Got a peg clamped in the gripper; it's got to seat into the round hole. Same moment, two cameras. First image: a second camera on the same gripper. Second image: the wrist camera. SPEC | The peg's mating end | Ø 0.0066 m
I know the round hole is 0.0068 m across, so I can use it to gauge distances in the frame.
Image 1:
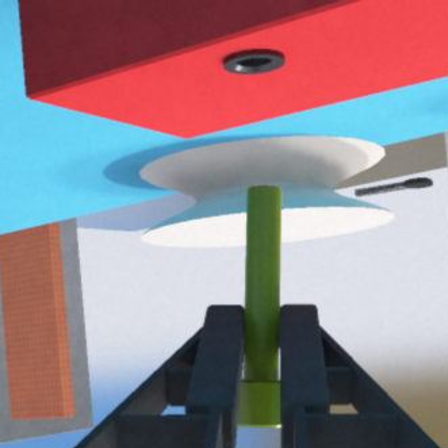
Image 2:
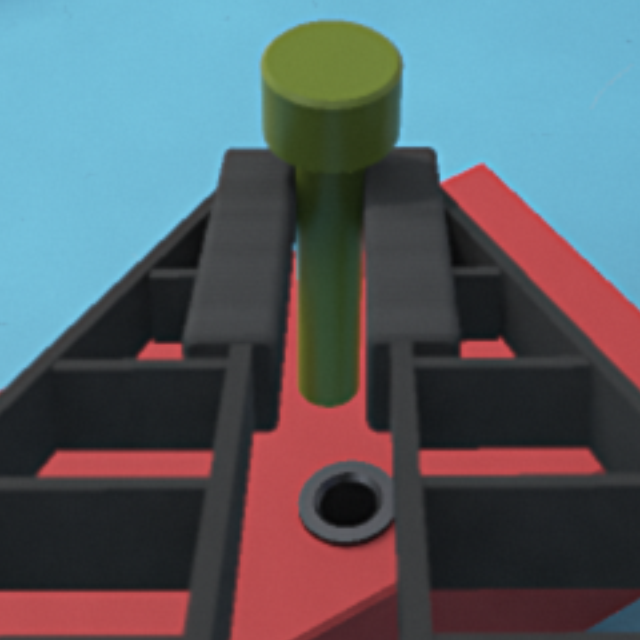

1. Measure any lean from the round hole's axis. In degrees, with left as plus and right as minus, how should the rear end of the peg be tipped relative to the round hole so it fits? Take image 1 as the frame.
-6°
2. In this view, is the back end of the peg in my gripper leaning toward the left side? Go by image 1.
Yes
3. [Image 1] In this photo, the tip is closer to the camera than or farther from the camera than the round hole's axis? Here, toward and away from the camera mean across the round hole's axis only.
Closer
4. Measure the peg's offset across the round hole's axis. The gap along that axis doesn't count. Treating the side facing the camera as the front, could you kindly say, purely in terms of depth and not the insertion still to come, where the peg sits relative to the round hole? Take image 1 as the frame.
In front of it
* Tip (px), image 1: [264, 188]
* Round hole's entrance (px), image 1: [254, 65]
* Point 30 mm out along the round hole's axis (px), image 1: [268, 222]
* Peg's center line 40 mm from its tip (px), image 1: [260, 405]
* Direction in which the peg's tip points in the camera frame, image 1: [0.02, -1.00, 0.03]
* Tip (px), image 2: [328, 386]
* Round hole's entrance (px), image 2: [348, 499]
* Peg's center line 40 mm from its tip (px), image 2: [331, 90]
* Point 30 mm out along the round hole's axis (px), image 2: [322, 321]
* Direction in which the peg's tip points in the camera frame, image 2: [-0.01, 0.75, 0.67]
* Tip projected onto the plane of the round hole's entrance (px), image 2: [349, 527]
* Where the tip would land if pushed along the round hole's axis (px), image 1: [252, 58]
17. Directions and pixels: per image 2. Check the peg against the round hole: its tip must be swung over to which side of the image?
Right
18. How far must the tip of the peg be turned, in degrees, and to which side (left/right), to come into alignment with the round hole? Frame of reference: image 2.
6 degrees, right
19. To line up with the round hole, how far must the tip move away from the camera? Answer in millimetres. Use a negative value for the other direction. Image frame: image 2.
4.0
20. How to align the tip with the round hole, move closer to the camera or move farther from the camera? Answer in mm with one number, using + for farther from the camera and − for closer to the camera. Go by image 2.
4.0
